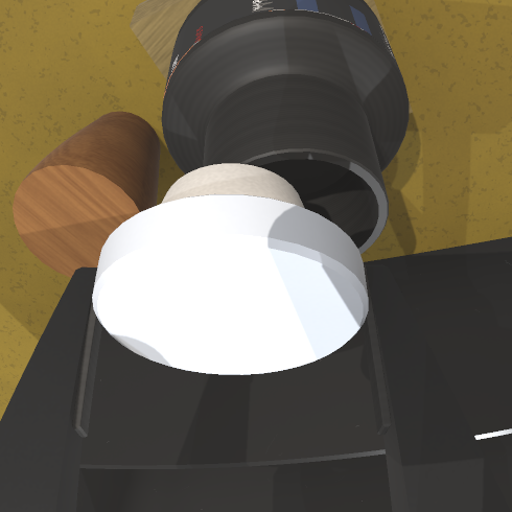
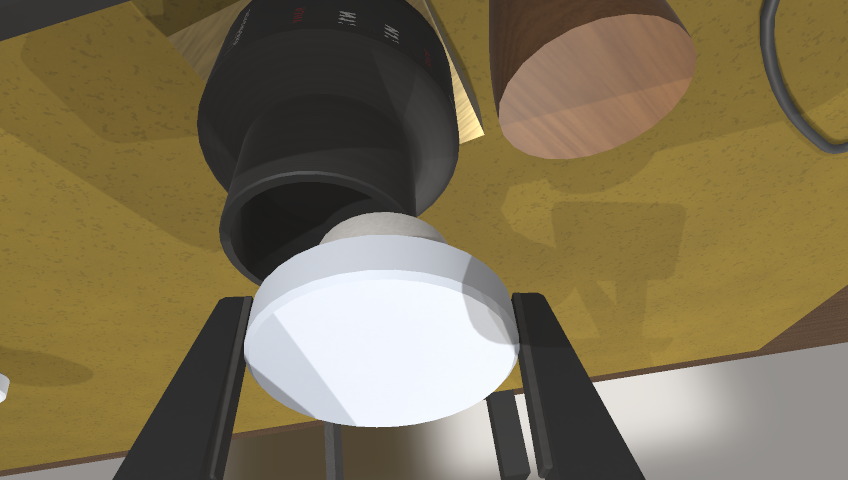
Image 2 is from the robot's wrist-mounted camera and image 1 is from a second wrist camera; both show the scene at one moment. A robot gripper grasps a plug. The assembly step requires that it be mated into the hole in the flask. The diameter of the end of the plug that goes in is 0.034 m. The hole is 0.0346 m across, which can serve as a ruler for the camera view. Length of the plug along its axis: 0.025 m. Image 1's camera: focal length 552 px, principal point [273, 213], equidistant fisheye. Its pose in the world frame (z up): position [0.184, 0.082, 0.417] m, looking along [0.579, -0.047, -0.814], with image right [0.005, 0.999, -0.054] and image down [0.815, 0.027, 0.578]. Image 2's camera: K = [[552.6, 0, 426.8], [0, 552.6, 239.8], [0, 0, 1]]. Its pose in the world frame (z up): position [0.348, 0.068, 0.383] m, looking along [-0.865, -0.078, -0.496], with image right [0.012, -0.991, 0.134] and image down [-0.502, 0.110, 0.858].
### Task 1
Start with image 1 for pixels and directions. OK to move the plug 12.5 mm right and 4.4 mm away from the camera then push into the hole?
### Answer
Not yet. Tilt the plug's tail end 2° toward the camera, pivoting on its leading end. Then make that move, and slide it straight in.
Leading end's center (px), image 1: [232, 212]
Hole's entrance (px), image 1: [295, 221]
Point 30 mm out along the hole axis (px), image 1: [306, 352]
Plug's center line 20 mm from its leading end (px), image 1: [230, 299]
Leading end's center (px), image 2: [384, 261]
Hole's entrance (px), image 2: [320, 246]
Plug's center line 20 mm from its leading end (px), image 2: [384, 343]
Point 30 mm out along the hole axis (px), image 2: [303, 383]
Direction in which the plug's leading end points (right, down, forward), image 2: [-0.06, -0.71, 0.71]
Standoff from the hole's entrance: 0.8 mm
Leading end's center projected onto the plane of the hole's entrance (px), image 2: [384, 258]
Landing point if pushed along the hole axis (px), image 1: [232, 209]
